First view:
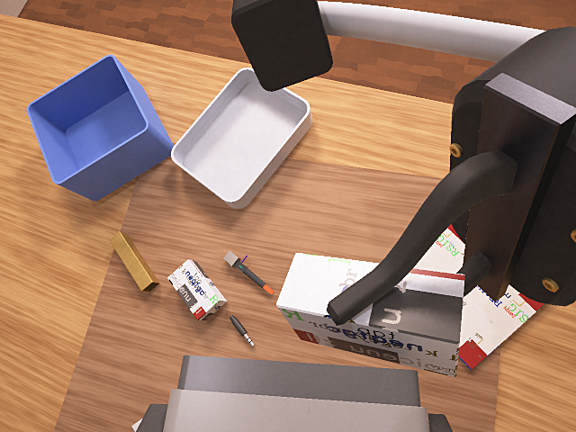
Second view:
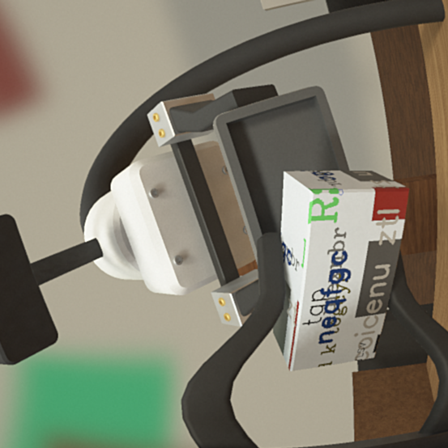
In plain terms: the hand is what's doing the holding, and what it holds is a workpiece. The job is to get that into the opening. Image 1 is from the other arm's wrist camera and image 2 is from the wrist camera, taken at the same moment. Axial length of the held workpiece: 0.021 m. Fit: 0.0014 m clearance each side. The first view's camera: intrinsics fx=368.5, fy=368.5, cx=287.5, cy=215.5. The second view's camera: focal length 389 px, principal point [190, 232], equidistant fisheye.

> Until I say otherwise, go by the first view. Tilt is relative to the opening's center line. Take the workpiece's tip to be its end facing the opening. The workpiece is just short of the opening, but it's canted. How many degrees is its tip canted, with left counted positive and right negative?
+15°
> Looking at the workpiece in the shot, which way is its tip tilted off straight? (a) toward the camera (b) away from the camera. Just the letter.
a
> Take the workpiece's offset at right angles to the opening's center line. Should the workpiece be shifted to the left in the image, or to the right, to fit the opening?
It should be shifted to the left.
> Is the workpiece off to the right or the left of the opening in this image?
The right
